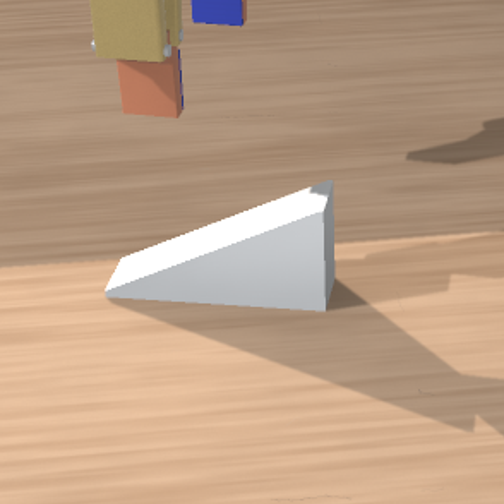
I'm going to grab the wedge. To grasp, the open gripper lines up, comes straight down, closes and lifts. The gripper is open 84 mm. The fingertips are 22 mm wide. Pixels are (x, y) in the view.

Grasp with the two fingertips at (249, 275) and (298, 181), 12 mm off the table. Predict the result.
A finger hits the wedge on the way in.
